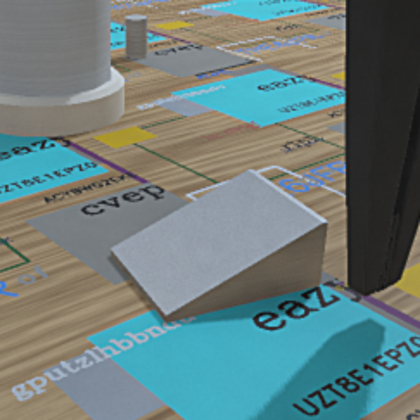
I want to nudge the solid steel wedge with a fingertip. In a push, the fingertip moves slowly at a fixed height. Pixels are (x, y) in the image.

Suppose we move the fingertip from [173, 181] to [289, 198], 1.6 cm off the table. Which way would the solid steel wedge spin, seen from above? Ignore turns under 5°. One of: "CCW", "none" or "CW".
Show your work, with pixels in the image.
In the image, it goes mostly right.
The center of mass is at [231, 244]. Projected to the push's height, it's at [232, 228].
The push's line passes above the center of mass.
Pushing right, above the center of mass, turns it clockwise.
Answer: CW
